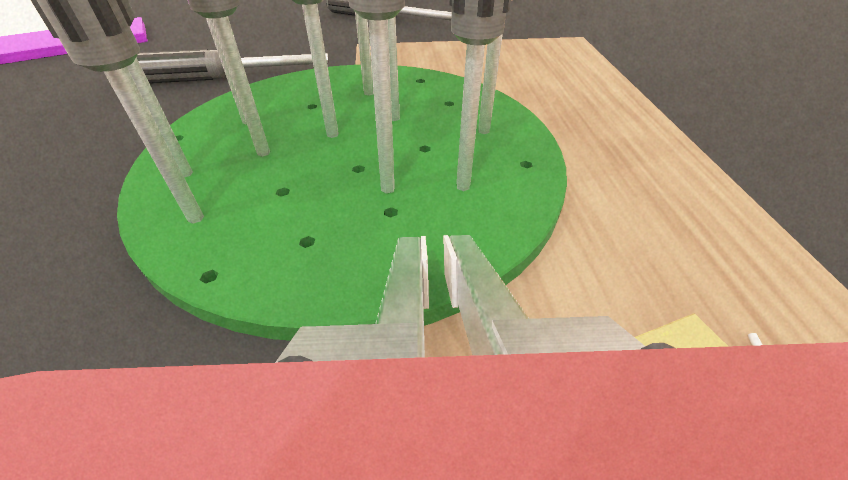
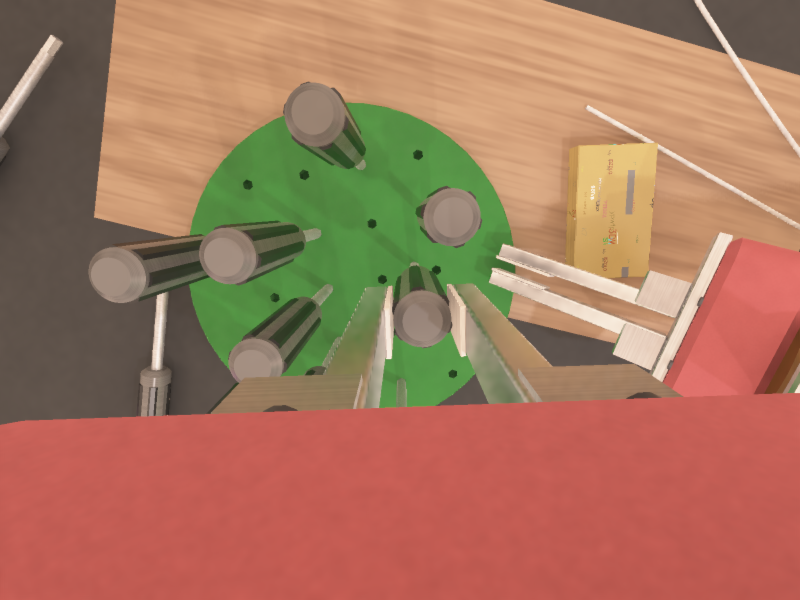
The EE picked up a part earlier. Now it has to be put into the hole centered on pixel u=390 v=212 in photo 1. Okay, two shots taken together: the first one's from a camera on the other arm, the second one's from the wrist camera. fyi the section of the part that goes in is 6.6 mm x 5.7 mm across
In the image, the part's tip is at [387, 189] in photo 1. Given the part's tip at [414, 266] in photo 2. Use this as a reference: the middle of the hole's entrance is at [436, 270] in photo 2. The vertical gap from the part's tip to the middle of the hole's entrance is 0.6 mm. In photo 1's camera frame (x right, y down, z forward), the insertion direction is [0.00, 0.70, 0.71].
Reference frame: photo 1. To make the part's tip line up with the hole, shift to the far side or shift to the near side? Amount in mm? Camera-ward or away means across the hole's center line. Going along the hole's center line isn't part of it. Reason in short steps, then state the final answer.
Leading end at [387, 189], hole at [390, 212]
Gap along the axis ≈ 0.6 mm
Pushed straight in, it lands at [387, 190]
Its miss has a component of 21.6 px to the far side
Scale that way ≈ 1.41 px/mm
Offset = 21.6 / 1.41 = 15.3 mm
So: near side, 15.3 mm
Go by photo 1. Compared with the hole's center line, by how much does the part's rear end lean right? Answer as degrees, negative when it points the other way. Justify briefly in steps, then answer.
Leading end at [387, 189]
50 mm back along its center line: [381, 84]
If it were straight, that would be at [379, 85]
The difference has a component of 2.2 px right
At about 2.65 px/mm, that's 2.2 / 2.65 = 0.8 mm
Its rear end leans asin(0.8 / 50) = 1° that way, so its leading end points left
So: 1
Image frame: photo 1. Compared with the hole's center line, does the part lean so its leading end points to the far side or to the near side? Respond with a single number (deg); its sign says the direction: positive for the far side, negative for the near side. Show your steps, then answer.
Leading end at [387, 189]
50 mm back along its center line: [381, 84]
If it were straight, that would be at [379, 85]
The difference has a component of 0.7 px to the far side
At about 1.15 px/mm, that's 0.7 / 1.15 = 0.6 mm
Its rear end leans asin(0.6 / 50) = 1° that way, so its leading end points to the near side
So: -1
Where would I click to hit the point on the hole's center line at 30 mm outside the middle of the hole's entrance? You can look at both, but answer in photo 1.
[386, 154]
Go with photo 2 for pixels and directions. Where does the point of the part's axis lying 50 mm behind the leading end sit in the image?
[415, 276]
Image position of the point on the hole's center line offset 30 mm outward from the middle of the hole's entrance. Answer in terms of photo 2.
[440, 277]
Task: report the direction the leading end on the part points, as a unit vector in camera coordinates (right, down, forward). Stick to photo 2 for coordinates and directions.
[-0.01, -0.17, 0.98]
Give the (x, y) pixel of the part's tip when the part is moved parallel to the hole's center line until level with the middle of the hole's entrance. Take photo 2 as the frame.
[414, 265]
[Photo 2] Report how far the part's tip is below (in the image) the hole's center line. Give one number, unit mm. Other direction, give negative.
-2.9
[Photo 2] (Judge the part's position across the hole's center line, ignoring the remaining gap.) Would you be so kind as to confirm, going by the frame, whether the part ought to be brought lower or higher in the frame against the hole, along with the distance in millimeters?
Lower, 2.9 mm
